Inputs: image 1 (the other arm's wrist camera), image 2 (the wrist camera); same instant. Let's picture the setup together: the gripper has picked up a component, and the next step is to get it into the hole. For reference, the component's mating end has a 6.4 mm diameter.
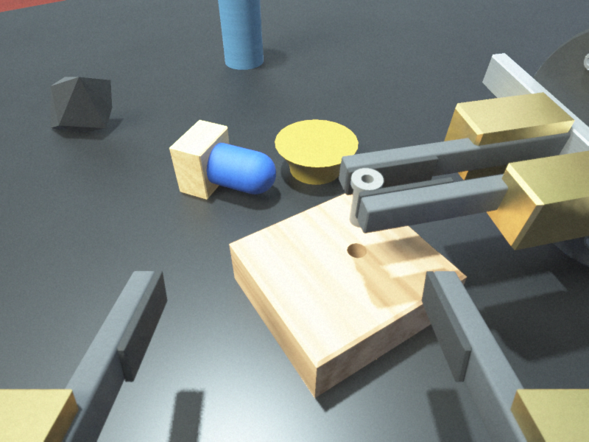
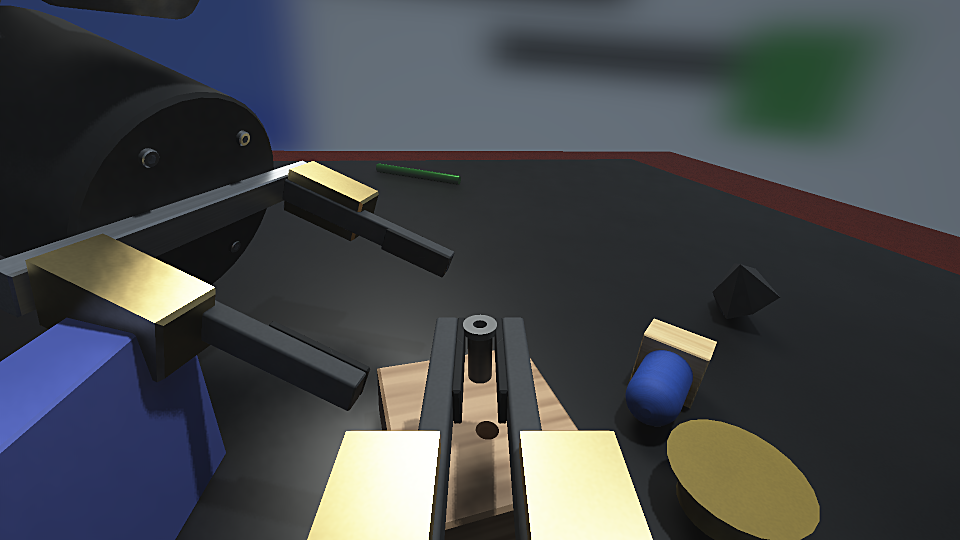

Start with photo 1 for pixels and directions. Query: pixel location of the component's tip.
[359, 219]
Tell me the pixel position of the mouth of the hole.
[356, 250]
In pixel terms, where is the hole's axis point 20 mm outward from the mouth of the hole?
[363, 206]
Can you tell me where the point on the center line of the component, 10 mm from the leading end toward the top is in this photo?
[364, 196]
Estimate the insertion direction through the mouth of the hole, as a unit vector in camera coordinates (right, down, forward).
[0.00, 0.72, 0.70]
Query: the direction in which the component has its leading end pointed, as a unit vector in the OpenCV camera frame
[-0.02, 0.67, 0.75]
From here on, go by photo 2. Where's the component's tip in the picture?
[479, 375]
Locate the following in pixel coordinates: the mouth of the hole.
[487, 430]
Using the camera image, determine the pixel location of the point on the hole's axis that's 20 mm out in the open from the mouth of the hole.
[493, 375]
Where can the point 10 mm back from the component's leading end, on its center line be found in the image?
[479, 345]
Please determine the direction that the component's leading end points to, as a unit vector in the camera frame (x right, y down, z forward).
[0.00, 0.89, 0.46]
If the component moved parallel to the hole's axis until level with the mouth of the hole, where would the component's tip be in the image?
[475, 423]
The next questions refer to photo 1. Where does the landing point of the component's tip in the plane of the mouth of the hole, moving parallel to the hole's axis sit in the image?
[354, 259]
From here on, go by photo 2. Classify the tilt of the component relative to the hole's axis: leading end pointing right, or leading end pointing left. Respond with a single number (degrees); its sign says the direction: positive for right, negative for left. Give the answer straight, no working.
4
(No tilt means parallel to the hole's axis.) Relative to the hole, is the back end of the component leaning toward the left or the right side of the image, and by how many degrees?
Toward the left side, 4 degrees
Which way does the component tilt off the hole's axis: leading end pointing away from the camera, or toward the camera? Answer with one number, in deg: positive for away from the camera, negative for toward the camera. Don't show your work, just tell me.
1
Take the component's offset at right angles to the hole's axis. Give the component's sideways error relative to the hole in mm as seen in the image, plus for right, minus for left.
-3.6 mm
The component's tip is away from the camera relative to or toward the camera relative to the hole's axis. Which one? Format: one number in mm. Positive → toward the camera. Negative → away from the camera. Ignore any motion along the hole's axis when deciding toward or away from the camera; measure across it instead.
-1.8
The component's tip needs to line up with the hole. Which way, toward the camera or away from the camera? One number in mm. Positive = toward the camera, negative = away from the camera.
1.8
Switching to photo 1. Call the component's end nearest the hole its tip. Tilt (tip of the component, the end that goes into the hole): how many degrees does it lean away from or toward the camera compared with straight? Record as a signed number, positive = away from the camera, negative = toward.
4°
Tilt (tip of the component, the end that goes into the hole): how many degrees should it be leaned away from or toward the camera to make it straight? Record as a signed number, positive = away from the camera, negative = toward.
-4°
